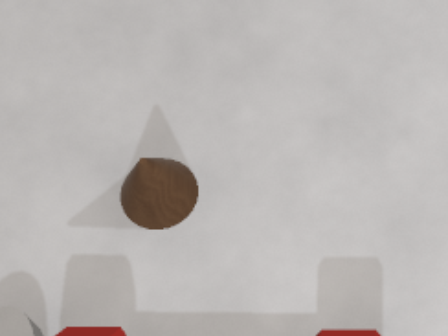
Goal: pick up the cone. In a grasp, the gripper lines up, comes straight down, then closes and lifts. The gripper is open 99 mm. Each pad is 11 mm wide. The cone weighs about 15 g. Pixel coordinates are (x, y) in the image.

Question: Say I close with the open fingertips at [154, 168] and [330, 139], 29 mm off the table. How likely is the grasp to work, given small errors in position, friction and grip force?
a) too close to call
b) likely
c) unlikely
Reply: c
